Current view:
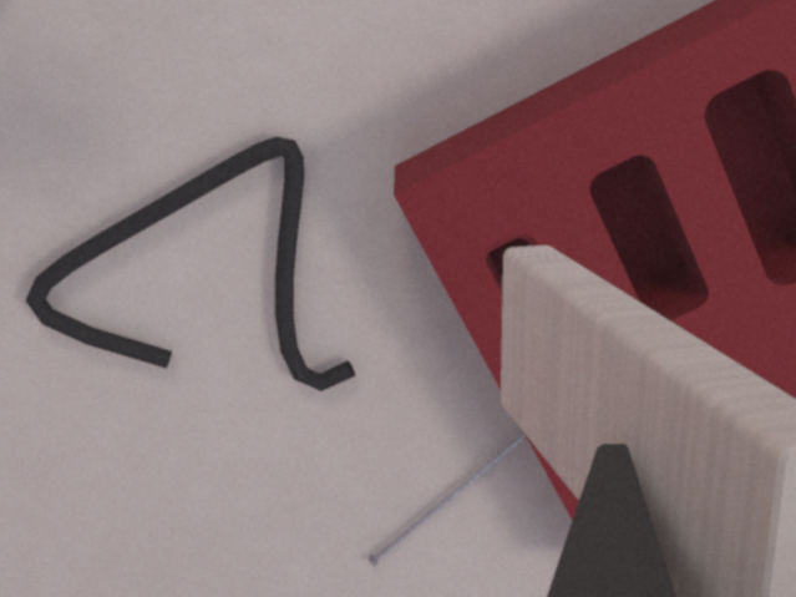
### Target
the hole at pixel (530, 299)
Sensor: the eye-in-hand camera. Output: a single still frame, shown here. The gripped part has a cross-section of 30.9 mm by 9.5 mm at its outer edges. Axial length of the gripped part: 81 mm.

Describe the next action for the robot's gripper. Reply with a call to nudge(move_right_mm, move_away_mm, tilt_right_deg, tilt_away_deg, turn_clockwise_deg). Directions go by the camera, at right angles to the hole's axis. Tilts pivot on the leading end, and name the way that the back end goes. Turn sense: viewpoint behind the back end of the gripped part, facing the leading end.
nudge(3.0, 30.1, -14, 1, -28)
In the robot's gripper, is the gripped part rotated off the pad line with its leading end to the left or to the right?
left
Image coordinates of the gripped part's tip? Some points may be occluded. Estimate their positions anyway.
[525, 327]
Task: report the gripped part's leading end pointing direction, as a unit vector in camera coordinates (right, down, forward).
[-0.21, -0.29, 0.93]
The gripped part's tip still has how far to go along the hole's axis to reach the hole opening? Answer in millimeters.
78.1 mm
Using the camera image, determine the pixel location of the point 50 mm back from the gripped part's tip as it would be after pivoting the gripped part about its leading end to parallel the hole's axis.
[574, 486]
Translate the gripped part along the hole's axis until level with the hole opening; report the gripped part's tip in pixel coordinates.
[487, 203]
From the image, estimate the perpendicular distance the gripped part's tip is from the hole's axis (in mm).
30.3 mm
